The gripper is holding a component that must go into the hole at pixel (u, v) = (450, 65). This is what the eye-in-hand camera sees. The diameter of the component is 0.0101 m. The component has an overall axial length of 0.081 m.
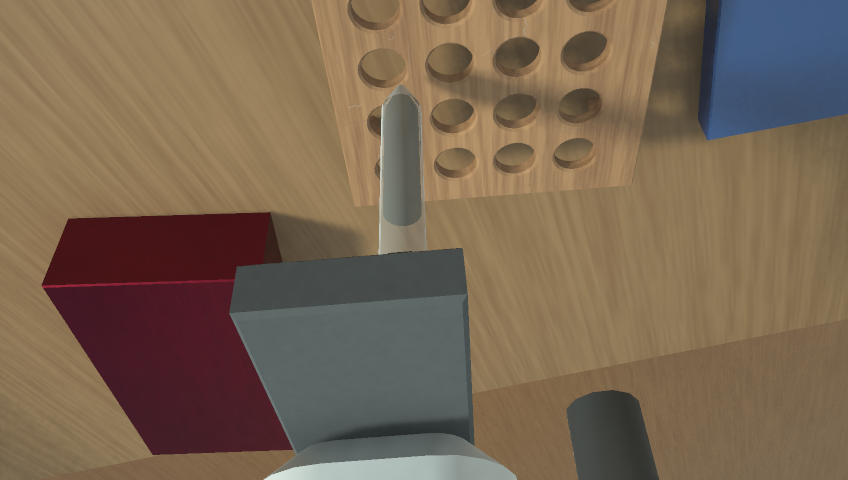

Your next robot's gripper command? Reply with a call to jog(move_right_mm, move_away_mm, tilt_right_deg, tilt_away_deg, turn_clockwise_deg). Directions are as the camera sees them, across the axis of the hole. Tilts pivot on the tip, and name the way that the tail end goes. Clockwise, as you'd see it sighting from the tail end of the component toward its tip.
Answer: jog(13.6, -1.2, 0, 0, 0)
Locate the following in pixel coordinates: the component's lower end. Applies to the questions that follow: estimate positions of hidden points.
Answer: (401, 88)
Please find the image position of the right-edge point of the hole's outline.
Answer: (474, 63)
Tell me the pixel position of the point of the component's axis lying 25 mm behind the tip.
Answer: (401, 151)
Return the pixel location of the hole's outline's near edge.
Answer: (450, 44)
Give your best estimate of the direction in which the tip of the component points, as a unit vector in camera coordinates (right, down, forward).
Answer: [-0.03, -0.75, 0.66]
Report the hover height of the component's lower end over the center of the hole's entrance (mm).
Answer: 7
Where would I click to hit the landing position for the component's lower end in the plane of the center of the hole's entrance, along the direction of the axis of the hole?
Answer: (400, 72)
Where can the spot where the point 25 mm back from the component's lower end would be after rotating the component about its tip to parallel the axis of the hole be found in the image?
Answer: (402, 151)
